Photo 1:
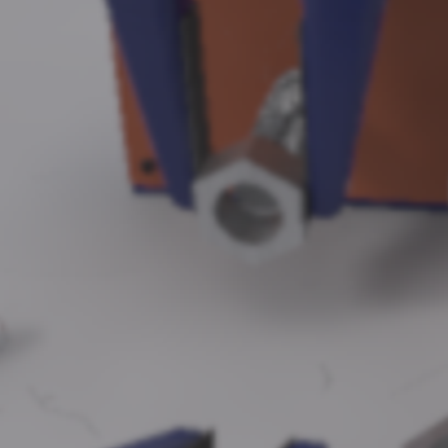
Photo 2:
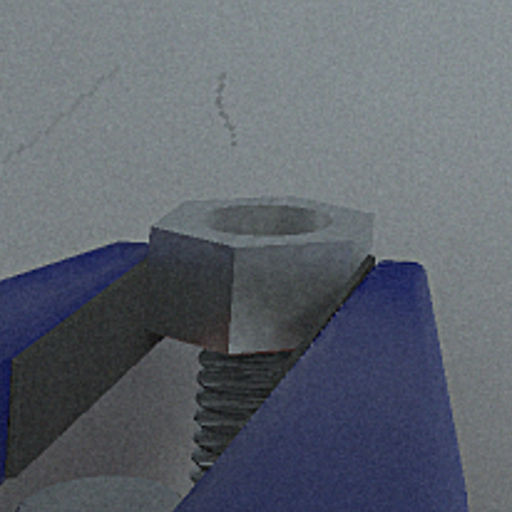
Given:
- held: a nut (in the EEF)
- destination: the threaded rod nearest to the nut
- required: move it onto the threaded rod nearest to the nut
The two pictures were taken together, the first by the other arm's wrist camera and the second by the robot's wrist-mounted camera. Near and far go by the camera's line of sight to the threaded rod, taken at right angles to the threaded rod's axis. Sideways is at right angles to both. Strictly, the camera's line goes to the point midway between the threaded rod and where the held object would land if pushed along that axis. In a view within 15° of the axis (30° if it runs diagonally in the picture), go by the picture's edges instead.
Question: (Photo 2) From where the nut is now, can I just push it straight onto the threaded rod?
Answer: Yes. It's lined up and straight, so slide it straight on.
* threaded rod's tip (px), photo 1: (260, 184)
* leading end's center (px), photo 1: (261, 185)
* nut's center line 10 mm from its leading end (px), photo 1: (248, 213)
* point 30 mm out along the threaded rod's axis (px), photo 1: (220, 278)
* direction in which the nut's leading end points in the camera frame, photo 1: [0.03, -0.51, 0.86]
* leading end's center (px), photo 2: (259, 322)
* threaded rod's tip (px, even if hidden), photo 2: (261, 324)
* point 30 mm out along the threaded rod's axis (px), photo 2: (280, 21)
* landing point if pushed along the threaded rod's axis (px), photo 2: (259, 323)
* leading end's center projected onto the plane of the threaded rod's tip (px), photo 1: (261, 184)
